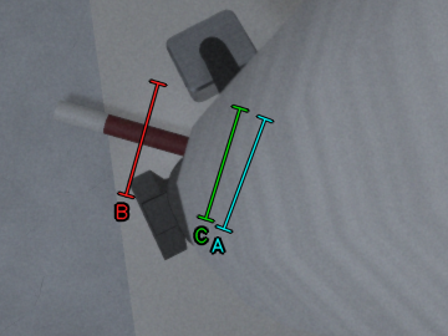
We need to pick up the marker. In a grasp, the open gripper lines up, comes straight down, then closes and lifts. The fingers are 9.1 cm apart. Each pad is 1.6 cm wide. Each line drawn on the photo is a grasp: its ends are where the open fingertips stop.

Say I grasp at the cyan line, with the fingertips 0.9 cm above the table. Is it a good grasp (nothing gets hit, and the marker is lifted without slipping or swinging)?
No
